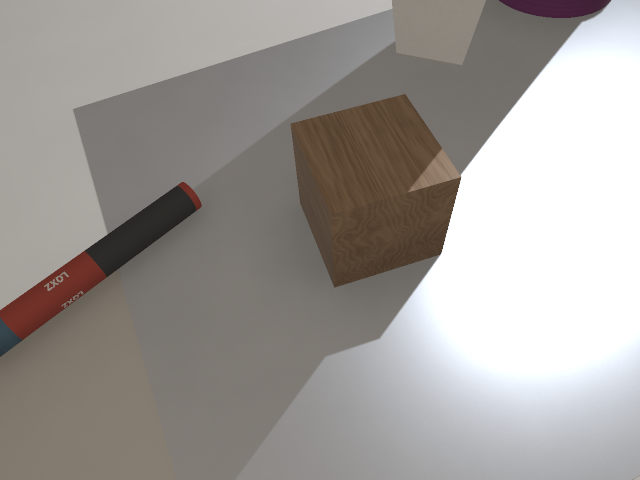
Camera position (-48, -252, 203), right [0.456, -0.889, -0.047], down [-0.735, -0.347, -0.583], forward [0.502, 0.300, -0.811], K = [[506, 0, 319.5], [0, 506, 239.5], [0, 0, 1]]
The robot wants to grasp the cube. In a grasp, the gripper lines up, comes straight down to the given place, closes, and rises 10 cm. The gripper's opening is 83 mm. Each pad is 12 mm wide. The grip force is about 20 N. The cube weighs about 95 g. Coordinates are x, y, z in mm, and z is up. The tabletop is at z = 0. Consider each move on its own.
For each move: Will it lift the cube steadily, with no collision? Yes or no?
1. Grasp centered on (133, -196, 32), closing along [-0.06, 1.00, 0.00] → No
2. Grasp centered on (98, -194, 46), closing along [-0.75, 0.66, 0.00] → Yes
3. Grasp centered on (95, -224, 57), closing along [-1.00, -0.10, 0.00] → No
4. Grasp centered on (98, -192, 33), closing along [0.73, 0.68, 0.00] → Yes
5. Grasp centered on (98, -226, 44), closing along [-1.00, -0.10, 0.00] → No
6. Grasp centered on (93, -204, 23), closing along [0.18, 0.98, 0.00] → No
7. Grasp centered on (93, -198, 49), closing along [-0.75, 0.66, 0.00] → Yes
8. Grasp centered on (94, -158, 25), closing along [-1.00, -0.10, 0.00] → No
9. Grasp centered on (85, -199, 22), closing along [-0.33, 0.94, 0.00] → Yes
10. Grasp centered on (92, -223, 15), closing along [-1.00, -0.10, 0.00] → No
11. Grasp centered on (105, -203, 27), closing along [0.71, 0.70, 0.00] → Yes
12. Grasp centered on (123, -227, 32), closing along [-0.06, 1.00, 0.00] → No
